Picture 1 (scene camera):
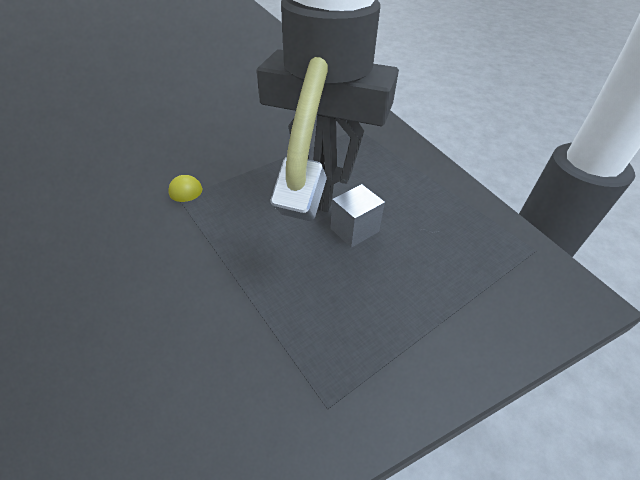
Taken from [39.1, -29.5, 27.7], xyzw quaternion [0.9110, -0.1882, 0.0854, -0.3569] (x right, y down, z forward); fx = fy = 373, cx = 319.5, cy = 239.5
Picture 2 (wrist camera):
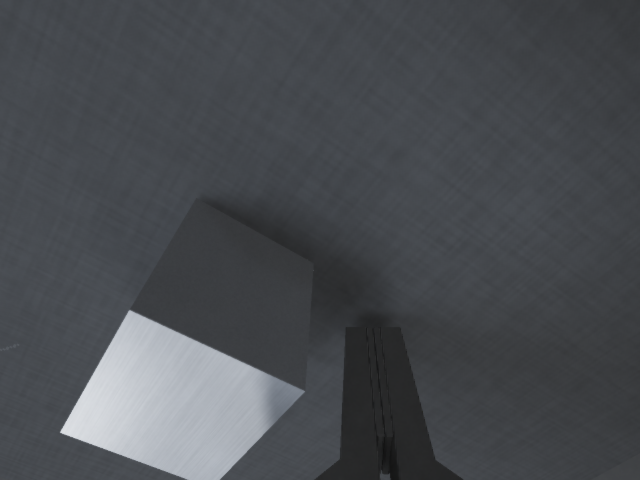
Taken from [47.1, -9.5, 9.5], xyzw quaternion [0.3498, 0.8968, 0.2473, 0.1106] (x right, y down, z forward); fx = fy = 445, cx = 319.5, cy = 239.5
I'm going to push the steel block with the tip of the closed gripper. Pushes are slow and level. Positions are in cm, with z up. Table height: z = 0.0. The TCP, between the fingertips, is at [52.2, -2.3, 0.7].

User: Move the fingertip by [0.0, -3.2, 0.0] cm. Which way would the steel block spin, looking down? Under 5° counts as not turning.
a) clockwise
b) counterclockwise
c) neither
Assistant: b

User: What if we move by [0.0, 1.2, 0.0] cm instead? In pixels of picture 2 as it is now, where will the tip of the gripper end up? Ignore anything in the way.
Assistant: [398, 368]

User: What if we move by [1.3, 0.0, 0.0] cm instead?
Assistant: [336, 368]

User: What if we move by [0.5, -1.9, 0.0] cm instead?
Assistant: [312, 315]
